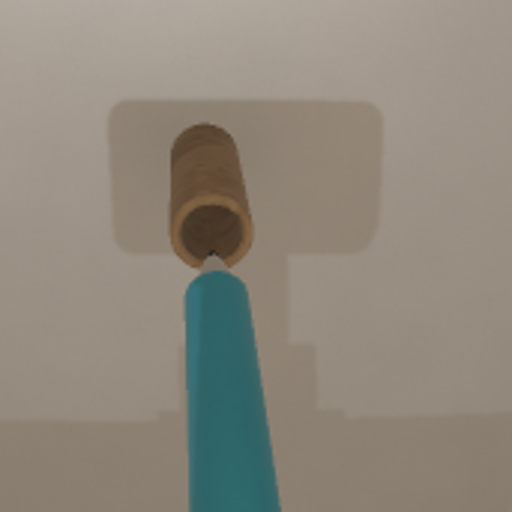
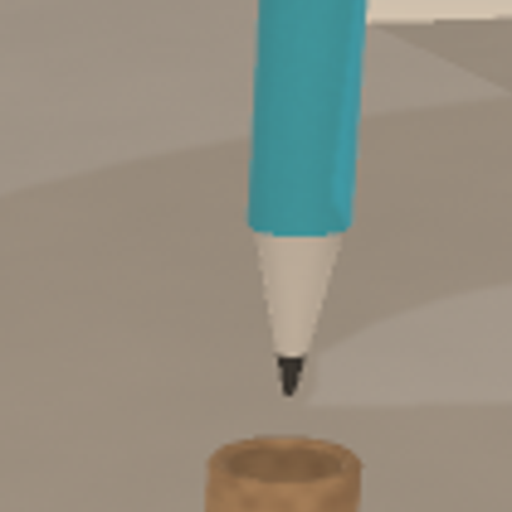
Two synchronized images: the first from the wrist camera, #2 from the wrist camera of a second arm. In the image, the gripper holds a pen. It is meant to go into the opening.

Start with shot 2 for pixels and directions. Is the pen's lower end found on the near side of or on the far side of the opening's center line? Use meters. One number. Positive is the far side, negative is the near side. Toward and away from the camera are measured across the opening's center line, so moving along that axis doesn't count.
0.0002
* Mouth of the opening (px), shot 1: (211, 234)
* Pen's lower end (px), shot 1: (212, 252)
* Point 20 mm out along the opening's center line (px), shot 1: (216, 287)
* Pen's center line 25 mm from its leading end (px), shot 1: (219, 326)
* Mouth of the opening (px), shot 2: (284, 459)
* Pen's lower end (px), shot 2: (289, 393)
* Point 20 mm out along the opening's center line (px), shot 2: (295, 259)
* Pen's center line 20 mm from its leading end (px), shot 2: (301, 190)
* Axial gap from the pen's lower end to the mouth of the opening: 0.0066 m
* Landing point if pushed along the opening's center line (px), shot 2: (285, 459)
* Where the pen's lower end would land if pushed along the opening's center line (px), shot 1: (211, 235)
